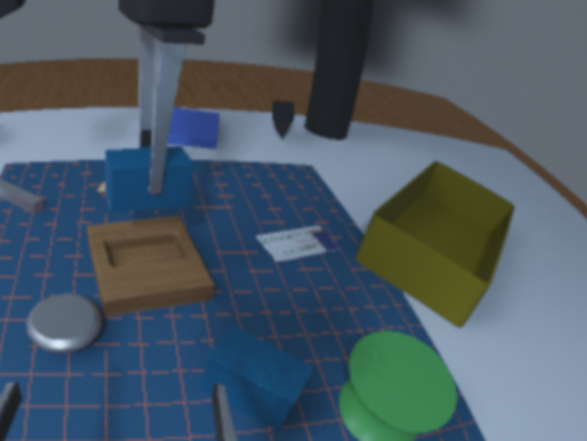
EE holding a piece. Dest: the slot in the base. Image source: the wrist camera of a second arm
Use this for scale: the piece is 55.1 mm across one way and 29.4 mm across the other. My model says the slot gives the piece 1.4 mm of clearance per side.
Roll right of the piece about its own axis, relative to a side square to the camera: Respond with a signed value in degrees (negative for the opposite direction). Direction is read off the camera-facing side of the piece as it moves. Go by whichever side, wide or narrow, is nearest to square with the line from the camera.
14.7

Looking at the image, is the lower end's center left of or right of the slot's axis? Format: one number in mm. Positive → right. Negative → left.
-1

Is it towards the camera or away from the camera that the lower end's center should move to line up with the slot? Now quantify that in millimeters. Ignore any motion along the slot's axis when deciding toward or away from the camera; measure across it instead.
Hard to tell from this view: somewhere between 9 mm towards and 2 mm away. I'd look again from closer, or from another side.
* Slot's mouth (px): [145, 247]
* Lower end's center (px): [146, 198]
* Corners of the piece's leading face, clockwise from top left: [104, 191], [177, 186], [189, 206], [110, 213]
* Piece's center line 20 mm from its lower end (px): [147, 173]
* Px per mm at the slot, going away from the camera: 0.8
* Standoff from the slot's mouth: 44 mm
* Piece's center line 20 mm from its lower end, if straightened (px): [147, 173]
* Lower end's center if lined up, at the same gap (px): [147, 198]
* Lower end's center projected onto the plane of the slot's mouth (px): [144, 247]
